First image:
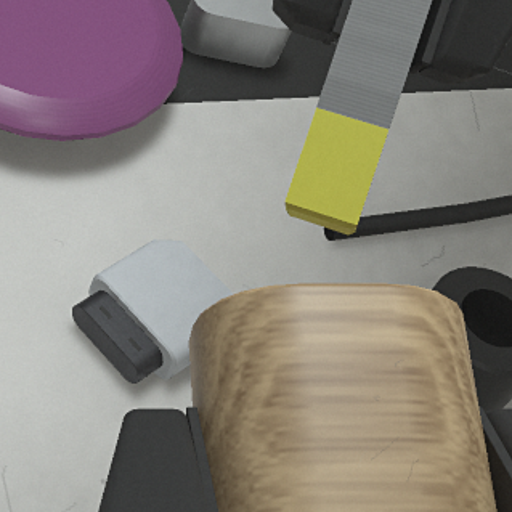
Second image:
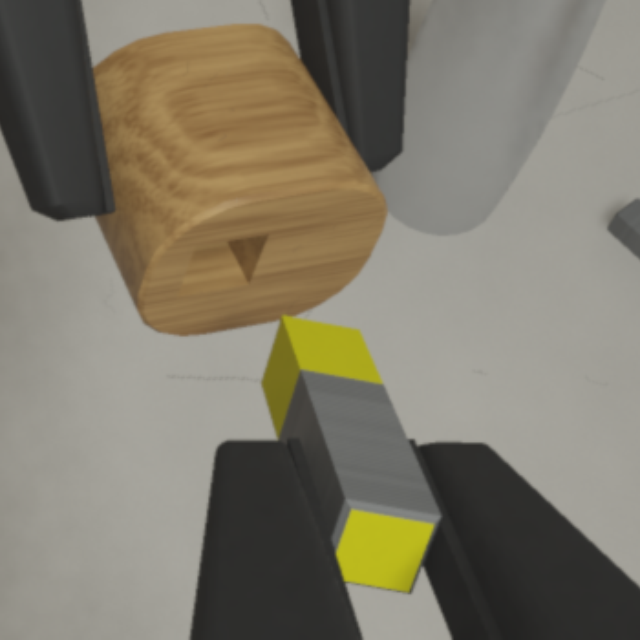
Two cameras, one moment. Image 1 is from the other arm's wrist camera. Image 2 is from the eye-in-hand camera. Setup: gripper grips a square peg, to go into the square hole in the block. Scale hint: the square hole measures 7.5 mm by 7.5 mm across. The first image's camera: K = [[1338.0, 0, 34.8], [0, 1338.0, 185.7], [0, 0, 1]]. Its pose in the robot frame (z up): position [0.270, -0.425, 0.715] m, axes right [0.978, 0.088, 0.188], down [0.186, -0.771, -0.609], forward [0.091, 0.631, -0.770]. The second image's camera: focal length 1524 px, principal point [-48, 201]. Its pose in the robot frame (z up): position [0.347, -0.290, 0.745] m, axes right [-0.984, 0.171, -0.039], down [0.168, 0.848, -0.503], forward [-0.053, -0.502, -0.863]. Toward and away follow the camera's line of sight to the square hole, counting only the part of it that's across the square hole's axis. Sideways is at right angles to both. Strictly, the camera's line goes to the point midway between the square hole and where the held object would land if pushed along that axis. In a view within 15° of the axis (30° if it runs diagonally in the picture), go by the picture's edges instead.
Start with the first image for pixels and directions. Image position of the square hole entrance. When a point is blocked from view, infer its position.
[373, 324]
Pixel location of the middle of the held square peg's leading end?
[318, 222]
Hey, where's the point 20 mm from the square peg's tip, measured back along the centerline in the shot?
[382, 32]
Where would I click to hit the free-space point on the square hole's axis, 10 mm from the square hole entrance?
[360, 230]
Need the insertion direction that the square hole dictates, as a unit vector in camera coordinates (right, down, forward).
[0.00, 0.87, -0.49]
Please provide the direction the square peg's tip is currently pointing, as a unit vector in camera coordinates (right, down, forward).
[-0.33, 0.94, -0.06]
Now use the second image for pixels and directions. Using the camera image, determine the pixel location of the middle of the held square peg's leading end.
[308, 353]
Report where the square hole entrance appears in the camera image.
[222, 266]
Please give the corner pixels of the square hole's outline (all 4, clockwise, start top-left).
[194, 246], [268, 234], [249, 284], [177, 296]
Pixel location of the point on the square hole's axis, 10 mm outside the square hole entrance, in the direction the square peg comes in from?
[265, 350]
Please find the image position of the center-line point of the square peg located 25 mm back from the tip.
[367, 515]
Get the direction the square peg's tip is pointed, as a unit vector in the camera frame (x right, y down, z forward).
[0.04, -0.40, 0.92]
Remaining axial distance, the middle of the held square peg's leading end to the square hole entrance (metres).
0.011 m
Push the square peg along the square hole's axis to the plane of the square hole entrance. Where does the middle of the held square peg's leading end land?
[259, 261]
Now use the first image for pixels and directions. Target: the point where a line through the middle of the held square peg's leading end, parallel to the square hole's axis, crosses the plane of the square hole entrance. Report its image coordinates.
[331, 325]
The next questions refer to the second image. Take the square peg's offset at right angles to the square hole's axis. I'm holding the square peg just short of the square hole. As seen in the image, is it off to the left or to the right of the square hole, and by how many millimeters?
To the right, 3 mm
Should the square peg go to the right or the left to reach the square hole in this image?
The left
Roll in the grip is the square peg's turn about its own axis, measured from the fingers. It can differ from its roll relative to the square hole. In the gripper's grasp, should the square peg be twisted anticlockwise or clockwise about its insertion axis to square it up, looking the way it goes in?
Anticlockwise
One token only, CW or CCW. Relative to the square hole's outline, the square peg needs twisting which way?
CCW
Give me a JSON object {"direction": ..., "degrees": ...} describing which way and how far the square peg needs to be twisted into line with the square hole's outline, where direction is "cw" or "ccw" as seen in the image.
{"direction": "ccw", "degrees": 8}
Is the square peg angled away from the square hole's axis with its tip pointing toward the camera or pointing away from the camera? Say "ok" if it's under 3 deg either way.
away
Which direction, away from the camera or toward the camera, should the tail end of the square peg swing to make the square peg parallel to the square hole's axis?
away
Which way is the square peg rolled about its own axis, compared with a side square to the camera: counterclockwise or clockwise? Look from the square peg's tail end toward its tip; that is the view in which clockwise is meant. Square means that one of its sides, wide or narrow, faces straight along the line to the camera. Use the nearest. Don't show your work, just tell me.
clockwise
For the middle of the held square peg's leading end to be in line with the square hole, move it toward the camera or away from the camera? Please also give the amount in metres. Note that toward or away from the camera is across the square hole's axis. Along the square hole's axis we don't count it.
toward, 0.002 m
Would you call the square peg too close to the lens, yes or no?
No
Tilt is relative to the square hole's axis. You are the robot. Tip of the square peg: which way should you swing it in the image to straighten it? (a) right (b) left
b
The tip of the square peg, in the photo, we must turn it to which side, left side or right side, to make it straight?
left
